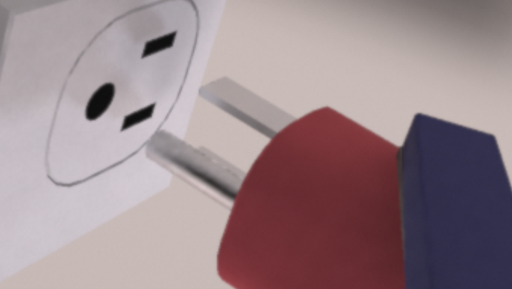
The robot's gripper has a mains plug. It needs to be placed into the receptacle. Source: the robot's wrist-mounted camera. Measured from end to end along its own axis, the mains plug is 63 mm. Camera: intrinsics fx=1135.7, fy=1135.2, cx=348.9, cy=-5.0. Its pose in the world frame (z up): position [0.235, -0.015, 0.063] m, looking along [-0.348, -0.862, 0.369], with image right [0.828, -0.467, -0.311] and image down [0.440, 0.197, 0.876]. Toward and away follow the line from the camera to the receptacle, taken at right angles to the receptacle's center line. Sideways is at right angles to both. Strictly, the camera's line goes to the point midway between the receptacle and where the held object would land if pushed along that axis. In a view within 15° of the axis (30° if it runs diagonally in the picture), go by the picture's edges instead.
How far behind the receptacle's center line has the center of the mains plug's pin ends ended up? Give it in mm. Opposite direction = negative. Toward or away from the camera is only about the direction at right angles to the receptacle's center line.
5.8
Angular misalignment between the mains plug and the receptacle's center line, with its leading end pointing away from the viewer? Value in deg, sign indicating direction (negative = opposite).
0.1
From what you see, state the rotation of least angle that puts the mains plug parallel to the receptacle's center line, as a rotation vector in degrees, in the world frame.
[0, 0, 0]
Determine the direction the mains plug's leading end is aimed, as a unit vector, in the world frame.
[-1.00, 0.00, 0.00]
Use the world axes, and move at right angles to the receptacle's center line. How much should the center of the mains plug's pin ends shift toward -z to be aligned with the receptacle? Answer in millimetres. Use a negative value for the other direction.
4.0
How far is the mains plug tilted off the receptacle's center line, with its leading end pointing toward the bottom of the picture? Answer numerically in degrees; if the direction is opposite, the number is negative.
-0.1
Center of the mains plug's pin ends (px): (178, 130)
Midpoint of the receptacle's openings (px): (126, 90)
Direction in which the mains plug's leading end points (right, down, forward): [-0.83, -0.44, 0.35]
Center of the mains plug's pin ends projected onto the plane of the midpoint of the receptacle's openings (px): (138, 105)
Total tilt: 0.1 degrees
